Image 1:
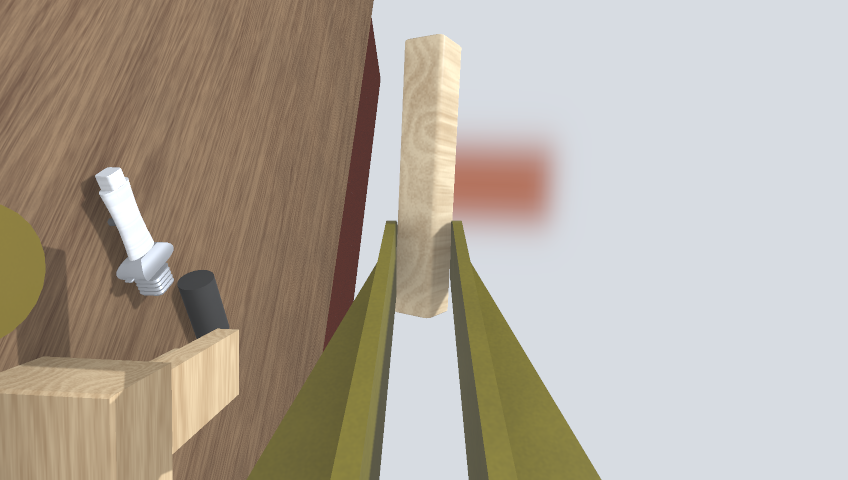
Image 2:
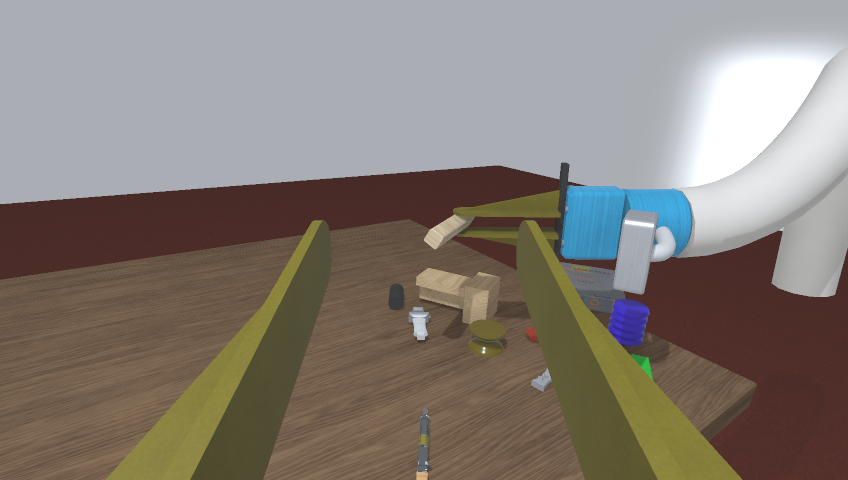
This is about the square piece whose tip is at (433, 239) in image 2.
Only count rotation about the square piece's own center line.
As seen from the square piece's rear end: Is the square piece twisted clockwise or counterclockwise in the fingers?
counterclockwise

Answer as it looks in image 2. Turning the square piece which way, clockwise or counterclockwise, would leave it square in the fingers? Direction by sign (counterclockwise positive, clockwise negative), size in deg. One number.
31
